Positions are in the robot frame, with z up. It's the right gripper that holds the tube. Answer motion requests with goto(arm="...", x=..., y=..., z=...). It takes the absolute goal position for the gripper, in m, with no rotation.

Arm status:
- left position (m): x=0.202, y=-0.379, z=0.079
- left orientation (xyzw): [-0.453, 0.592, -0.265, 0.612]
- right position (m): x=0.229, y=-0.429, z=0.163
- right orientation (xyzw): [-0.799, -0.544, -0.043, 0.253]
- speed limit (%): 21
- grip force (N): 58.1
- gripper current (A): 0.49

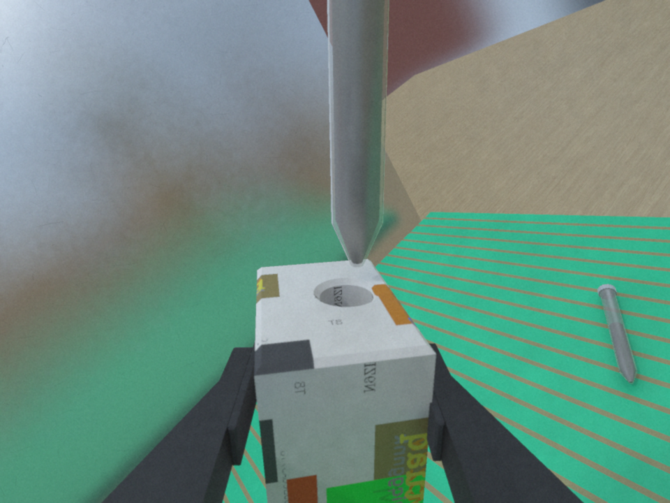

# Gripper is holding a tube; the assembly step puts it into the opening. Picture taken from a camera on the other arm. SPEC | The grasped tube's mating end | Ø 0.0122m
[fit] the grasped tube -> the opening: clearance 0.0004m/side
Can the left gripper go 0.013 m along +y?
goto(arm="left", x=0.202, y=-0.366, z=0.079)
